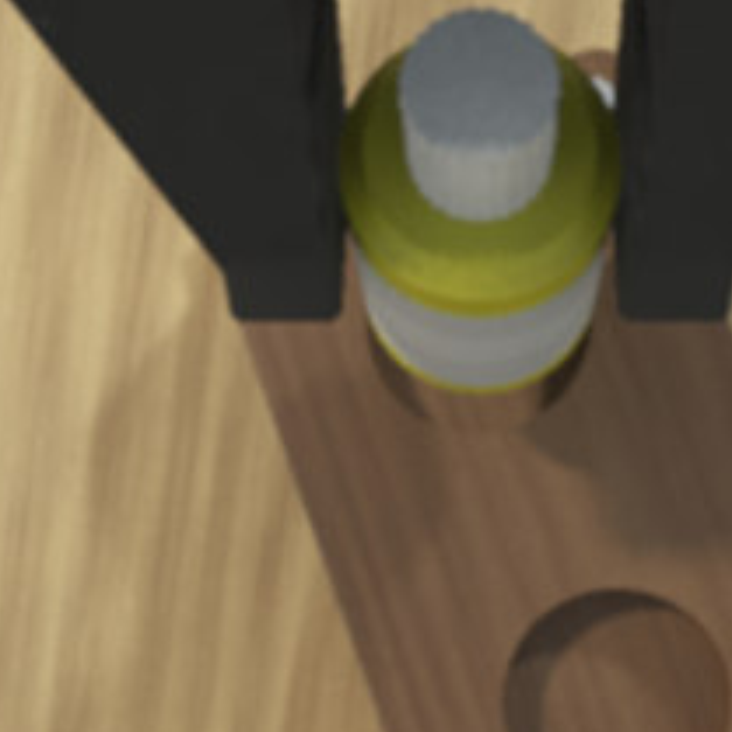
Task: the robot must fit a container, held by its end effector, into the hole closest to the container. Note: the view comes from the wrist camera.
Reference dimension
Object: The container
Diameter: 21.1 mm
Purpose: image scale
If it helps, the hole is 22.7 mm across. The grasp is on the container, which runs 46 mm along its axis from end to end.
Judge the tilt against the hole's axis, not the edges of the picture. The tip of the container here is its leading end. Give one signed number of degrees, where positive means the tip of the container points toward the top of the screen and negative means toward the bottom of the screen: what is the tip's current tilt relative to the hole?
-5
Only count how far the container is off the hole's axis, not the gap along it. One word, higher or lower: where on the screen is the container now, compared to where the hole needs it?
higher
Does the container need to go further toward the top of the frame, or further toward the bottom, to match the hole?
Further toward the bottom
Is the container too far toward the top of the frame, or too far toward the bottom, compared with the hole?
Too far toward the top
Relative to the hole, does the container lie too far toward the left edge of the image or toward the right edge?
It lies too far toward the right edge.
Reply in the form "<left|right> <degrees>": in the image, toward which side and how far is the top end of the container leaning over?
right 4
